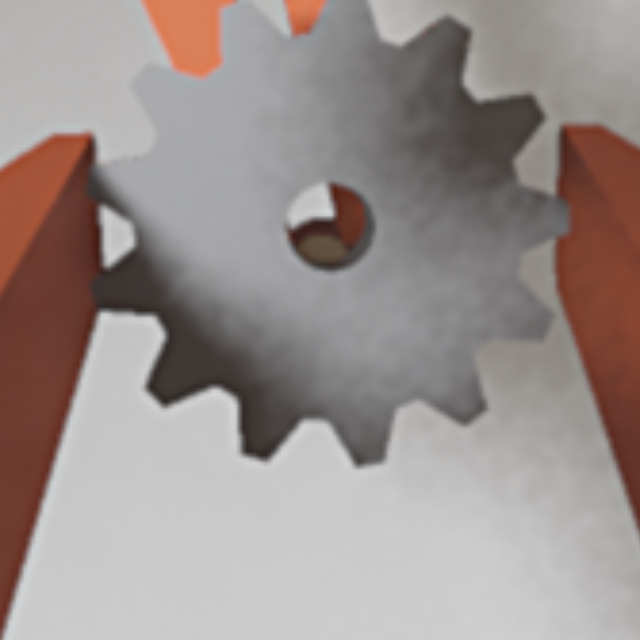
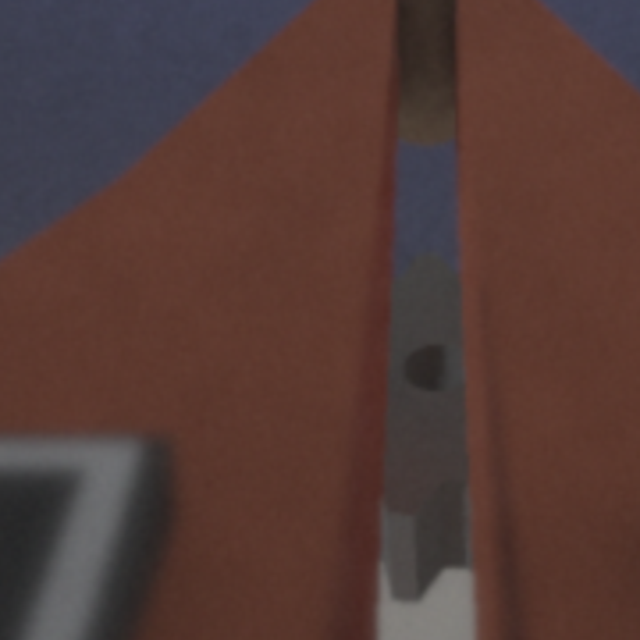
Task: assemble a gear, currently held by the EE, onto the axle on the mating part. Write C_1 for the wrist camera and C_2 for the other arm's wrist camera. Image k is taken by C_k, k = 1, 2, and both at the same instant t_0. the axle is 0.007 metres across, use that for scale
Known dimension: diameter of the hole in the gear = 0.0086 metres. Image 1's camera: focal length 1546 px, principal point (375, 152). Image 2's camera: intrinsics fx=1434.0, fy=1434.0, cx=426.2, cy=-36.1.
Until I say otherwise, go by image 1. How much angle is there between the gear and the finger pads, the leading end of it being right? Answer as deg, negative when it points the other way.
-3
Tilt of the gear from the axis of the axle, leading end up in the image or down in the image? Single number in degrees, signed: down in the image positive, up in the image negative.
-5
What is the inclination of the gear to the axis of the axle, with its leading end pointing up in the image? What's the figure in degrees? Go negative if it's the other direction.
5
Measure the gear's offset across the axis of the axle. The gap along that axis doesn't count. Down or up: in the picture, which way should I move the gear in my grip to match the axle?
down
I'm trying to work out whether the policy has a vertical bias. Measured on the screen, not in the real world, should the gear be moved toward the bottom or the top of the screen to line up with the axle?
Bottom
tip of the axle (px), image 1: (321, 263)
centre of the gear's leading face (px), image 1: (324, 220)
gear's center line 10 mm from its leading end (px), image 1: (329, 226)
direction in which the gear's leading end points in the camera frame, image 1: [-0.09, -0.02, 1.00]
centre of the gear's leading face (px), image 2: (439, 367)
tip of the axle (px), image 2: (426, 132)
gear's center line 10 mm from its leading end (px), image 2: (442, 435)
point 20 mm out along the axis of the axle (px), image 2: (426, 288)
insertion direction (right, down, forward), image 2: [0.00, -0.95, -0.30]
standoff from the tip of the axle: 28 mm
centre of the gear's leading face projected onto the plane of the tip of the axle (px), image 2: (439, 149)
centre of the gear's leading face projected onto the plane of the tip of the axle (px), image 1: (324, 224)
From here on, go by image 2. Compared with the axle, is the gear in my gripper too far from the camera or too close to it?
It's too close to the camera.
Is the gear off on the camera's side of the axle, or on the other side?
the camera's side
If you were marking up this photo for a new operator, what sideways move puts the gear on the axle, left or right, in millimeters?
Left, 1 mm
